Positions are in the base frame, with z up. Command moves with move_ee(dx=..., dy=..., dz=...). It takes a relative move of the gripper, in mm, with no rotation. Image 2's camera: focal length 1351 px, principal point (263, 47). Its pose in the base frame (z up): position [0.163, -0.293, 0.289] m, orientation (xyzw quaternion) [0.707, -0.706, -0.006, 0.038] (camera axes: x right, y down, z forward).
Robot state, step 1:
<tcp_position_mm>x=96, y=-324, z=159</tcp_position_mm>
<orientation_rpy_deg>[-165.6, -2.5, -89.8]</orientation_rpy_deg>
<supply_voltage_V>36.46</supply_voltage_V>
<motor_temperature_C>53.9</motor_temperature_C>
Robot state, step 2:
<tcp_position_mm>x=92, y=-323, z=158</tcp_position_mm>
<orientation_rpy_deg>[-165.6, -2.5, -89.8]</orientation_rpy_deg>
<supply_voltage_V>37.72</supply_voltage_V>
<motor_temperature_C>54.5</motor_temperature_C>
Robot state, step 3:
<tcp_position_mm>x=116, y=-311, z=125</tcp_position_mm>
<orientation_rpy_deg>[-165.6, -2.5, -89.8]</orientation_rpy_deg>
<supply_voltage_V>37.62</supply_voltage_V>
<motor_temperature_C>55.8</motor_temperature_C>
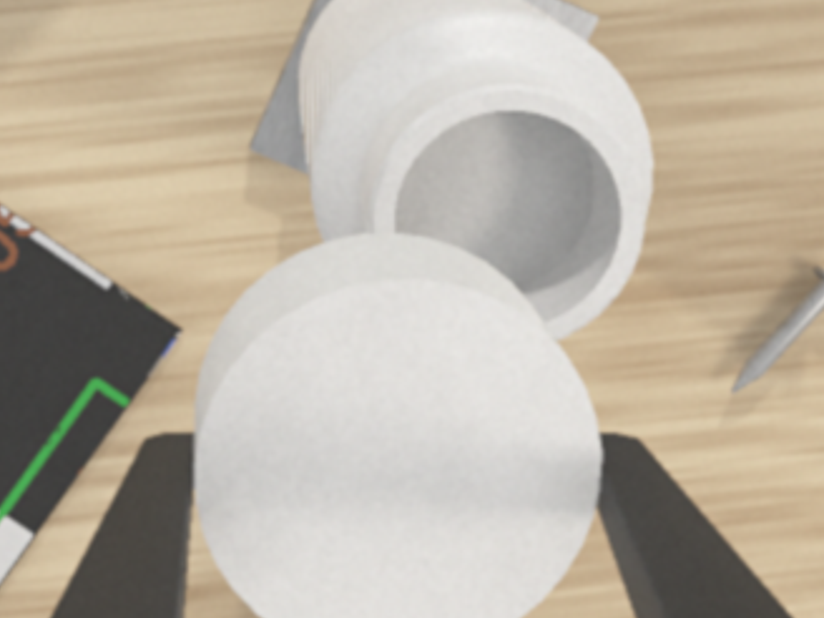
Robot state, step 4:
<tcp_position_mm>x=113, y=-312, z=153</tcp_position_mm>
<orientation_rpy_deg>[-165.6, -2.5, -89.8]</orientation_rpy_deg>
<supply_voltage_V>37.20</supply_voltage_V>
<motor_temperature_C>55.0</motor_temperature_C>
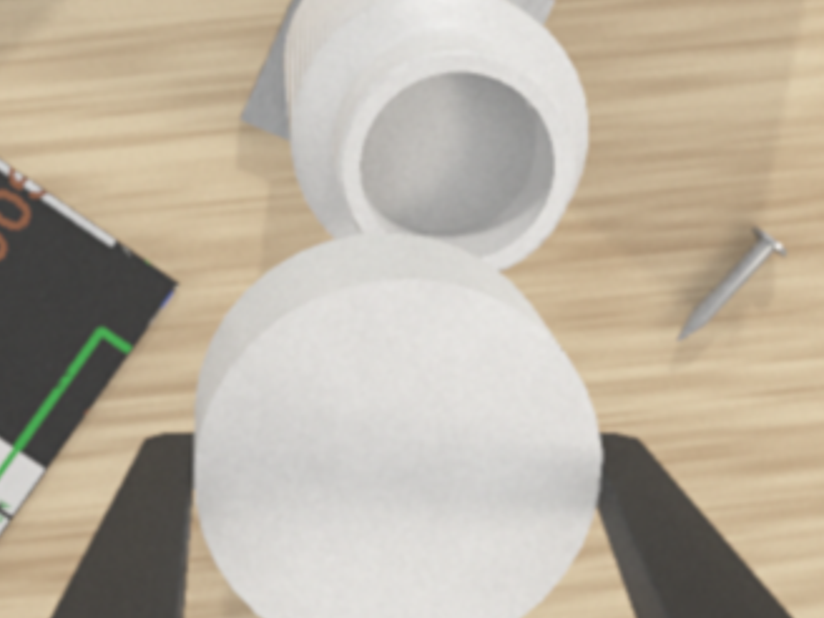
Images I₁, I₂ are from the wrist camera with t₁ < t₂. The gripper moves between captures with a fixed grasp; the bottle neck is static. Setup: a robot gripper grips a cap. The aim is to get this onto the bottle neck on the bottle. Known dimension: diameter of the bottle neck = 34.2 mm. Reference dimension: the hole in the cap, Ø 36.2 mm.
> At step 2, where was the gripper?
x=92, y=-323, z=158
